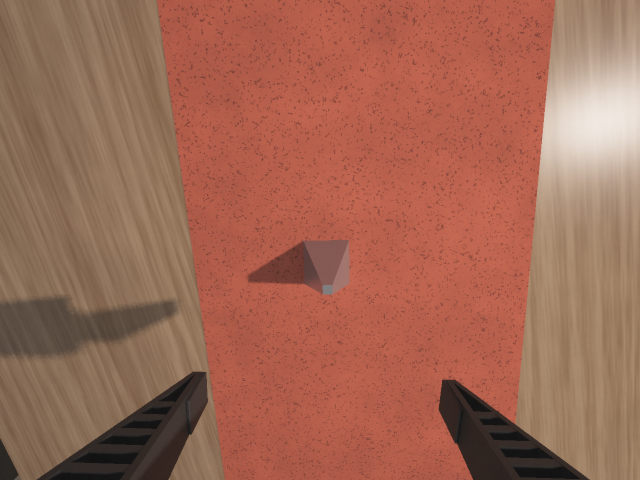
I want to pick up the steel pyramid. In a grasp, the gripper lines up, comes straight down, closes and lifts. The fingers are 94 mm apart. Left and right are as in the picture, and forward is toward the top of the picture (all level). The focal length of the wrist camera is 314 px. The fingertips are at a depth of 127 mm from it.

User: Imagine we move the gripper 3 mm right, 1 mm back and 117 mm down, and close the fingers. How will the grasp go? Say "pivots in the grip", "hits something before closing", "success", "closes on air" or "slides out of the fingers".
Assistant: success

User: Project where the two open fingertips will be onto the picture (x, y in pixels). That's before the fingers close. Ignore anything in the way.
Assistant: (265, 285) and (387, 289)

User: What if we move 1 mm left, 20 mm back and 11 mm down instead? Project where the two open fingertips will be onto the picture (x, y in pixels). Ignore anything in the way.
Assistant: (216, 409) and (424, 416)

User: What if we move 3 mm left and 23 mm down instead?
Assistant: (219, 354) and (417, 360)
